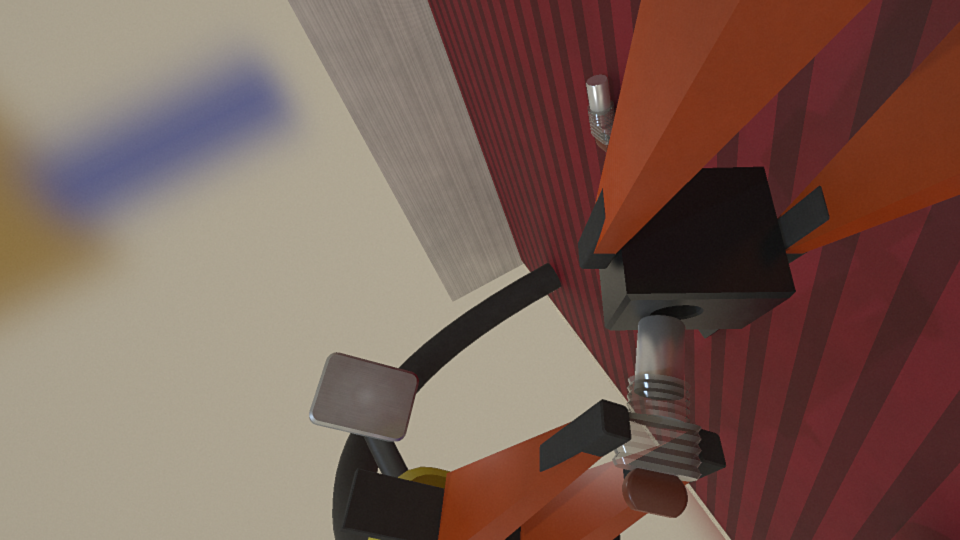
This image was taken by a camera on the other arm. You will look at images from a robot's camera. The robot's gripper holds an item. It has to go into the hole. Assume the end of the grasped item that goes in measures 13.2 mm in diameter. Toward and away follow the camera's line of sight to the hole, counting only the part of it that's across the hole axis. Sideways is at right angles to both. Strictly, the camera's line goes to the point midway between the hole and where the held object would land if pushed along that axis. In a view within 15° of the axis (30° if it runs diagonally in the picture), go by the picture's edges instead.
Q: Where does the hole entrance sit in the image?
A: (676, 313)
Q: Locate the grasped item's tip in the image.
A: (661, 323)
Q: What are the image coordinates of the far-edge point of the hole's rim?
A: (677, 319)
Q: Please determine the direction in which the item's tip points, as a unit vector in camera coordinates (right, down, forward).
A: [0.20, -0.88, 0.43]
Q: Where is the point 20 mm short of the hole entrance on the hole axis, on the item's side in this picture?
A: (687, 382)
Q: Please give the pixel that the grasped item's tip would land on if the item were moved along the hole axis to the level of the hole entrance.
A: (660, 318)
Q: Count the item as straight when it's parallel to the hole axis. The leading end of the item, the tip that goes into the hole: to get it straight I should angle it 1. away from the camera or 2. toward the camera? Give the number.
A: 2
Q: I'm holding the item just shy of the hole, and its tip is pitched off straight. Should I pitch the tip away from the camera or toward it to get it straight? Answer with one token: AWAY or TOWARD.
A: TOWARD
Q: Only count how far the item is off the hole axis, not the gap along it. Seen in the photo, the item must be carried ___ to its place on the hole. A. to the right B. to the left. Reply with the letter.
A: A
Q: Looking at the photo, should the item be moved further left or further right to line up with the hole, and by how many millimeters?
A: Further right, 4.5 mm
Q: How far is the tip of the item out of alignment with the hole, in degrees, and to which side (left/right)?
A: 9 degrees, right
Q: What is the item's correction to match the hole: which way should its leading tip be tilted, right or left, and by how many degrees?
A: Left, 9 degrees
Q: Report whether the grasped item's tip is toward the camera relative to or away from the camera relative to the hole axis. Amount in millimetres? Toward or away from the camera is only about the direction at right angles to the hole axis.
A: 3.8 mm away
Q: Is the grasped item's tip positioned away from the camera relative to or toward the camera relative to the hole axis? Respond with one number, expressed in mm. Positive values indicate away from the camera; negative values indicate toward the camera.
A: 3.8
